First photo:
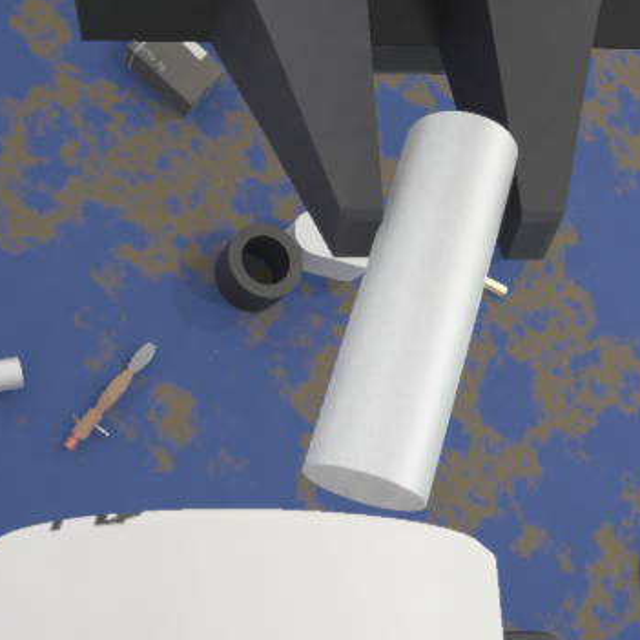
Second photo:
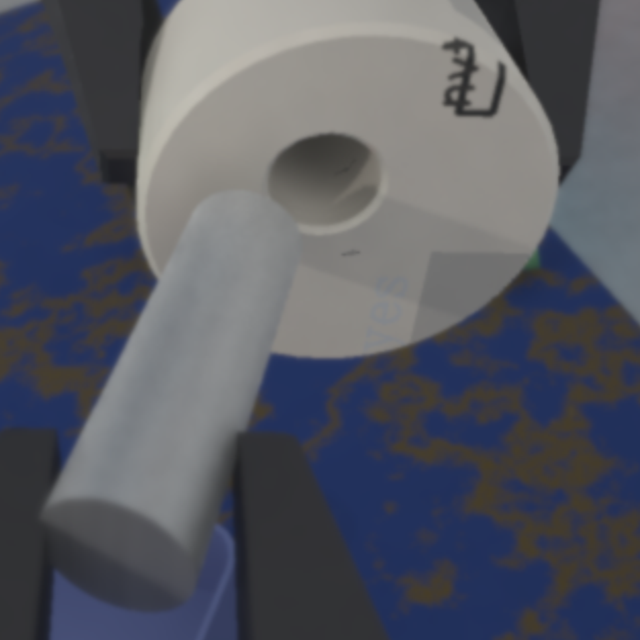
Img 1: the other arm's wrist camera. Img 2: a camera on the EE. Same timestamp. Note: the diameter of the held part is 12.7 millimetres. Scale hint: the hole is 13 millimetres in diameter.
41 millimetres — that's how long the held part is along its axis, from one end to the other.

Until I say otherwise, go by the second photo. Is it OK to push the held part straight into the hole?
No. Tilt the held part's tail end 17° right and 6° away from the camera, pivoting on its tip. Shift the held part 10 mm right. Then push it straight in.
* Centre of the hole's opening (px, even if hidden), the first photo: [269, 551]
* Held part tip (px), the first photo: [363, 488]
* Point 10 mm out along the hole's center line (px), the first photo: [269, 449]
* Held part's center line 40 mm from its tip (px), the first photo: [458, 159]
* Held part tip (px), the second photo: [244, 238]
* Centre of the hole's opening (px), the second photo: [325, 185]
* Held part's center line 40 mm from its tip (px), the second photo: [121, 540]
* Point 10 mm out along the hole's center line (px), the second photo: [338, 240]
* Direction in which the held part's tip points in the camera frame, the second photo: [0.32, -0.52, 0.80]
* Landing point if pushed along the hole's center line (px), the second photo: [240, 201]
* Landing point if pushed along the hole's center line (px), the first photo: [366, 556]

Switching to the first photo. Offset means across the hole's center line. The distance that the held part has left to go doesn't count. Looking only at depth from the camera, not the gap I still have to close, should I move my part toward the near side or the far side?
Toward the near side.

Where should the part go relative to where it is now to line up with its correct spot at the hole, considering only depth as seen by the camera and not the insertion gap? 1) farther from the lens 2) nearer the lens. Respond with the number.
2
